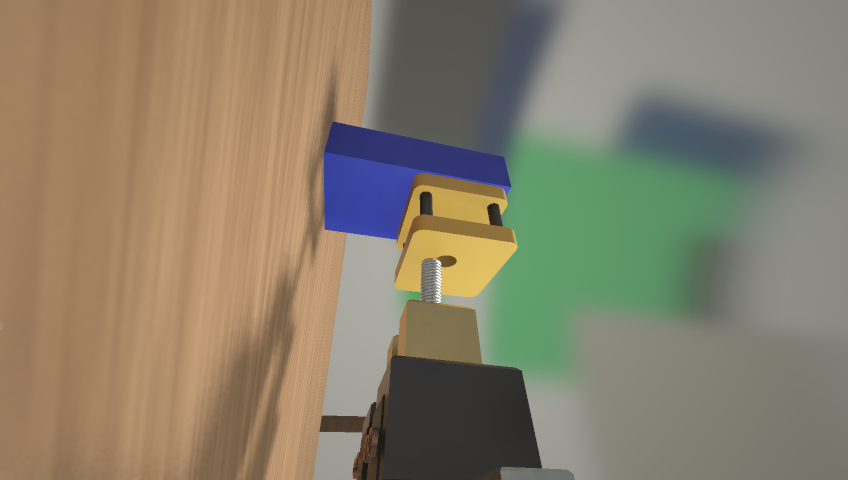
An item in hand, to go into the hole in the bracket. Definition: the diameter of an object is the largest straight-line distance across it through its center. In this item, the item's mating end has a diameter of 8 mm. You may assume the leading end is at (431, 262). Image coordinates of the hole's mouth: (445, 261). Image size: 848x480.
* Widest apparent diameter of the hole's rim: 22 px
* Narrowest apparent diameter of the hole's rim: 12 px
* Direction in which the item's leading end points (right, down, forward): [0.03, -0.84, 0.54]
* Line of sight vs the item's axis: 61°
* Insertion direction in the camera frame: [-0.01, -0.80, 0.59]

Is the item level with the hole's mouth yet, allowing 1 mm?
Yes
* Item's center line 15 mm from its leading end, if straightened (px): (432, 297)
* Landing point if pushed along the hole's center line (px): (431, 261)
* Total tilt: 4°
